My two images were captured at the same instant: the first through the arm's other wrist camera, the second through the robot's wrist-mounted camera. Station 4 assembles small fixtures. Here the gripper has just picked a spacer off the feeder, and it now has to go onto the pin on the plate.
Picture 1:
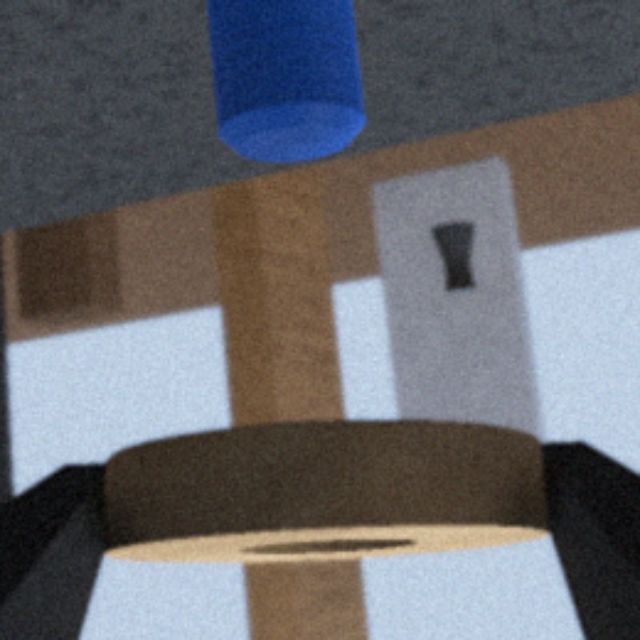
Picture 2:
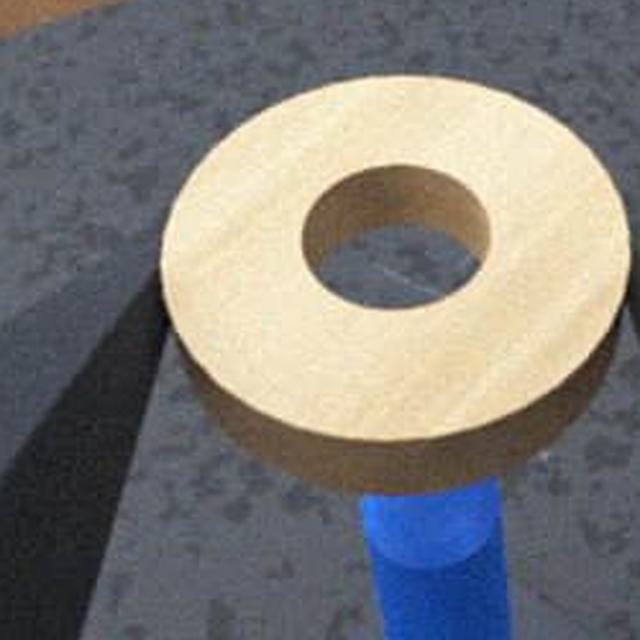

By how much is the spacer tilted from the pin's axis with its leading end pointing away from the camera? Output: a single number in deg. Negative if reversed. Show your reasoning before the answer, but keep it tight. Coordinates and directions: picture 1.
If it were straight, the spacer would be seen about 87° from end-on
It's seen about 82° from end-on
Its tail end leans 87 - 82 = 5° towards the camera, so its leading end points away from the camera
Final answer: 5
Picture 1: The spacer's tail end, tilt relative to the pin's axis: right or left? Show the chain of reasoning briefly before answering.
Leading end at (325, 455)
10 mm back along its center line: (329, 560)
If it were straight, that would be at (335, 560)
The difference has a component of 6.8 px left
At about 10.54 px/mm, that's 6.8 / 10.54 = 0.6 mm
Its tail end leans asin(0.6 / 10) = 3° that way, so its leading end points right
Final answer: Left
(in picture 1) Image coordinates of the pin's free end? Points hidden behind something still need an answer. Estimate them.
(293, 144)
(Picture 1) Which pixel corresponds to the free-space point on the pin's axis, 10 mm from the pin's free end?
(303, 238)
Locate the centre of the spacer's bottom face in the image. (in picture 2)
(399, 294)
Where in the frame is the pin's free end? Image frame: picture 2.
(429, 495)
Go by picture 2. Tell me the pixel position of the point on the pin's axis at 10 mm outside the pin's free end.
(420, 437)
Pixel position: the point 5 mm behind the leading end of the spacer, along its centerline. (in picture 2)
(397, 260)
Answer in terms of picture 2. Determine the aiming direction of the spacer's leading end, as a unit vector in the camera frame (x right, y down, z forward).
[0.01, 0.76, 0.65]
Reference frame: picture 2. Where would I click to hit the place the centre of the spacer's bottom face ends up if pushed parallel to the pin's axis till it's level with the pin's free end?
(429, 496)
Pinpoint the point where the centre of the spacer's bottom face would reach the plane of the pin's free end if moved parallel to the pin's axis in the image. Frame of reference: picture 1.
(293, 144)
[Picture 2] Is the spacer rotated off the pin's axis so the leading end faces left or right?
Left
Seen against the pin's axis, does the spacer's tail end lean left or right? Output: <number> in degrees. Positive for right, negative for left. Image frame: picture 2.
3
